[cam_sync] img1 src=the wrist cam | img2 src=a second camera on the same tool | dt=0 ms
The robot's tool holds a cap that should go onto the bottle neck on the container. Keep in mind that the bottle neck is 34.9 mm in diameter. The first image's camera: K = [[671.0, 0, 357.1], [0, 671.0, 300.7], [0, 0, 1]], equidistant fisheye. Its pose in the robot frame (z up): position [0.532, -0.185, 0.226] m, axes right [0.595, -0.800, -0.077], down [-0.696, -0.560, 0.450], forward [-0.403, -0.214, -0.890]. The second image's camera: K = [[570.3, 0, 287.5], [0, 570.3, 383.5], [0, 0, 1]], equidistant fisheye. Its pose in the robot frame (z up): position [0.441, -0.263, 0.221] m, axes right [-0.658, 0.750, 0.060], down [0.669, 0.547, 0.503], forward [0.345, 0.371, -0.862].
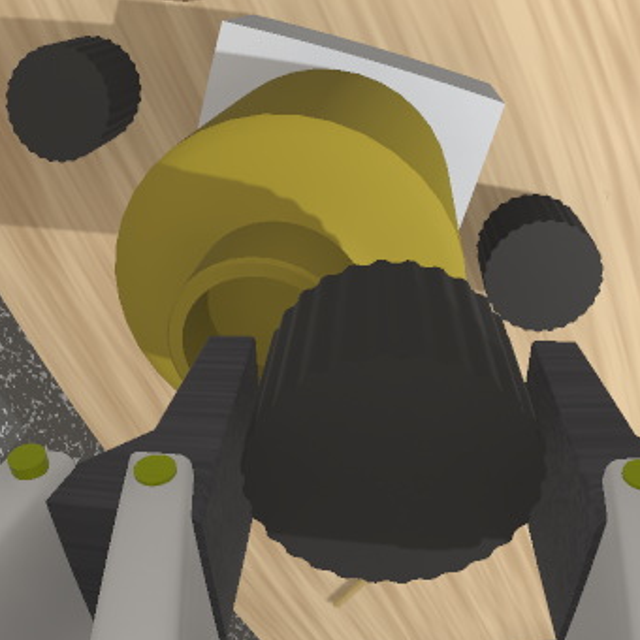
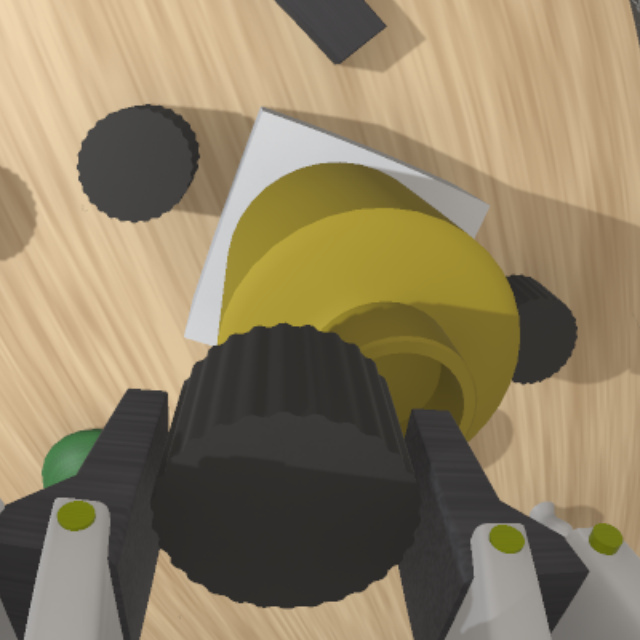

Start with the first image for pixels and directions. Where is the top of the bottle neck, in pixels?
(261, 351)
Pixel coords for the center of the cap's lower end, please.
(390, 372)
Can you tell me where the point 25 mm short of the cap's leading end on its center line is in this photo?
(393, 473)
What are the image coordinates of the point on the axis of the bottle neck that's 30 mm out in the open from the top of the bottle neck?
(218, 464)
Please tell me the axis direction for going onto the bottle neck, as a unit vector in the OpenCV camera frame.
[0.08, -0.45, 0.89]
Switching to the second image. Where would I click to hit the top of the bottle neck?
(396, 416)
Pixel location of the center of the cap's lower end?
(285, 422)
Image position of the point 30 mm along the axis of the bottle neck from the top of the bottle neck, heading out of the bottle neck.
(436, 521)
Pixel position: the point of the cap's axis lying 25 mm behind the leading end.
(285, 514)
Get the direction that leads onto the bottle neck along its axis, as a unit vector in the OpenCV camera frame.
[-0.06, -0.50, 0.86]
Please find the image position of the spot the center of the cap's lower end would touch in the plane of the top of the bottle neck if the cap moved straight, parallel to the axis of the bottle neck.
(284, 410)
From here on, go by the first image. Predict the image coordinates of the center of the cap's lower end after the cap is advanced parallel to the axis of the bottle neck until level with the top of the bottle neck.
(391, 360)
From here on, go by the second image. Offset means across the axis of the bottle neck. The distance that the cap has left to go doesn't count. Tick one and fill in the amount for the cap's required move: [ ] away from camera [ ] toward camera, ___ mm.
Away from camera, 7.9 mm
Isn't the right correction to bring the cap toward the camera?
No
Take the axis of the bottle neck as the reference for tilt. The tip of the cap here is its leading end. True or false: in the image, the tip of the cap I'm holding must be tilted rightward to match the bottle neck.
False
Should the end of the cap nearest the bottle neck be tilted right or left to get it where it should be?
left
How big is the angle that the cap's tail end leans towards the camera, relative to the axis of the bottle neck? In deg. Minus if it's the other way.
1
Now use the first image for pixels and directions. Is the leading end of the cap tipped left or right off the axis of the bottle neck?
left
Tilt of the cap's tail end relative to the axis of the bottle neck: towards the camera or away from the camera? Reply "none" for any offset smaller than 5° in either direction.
none
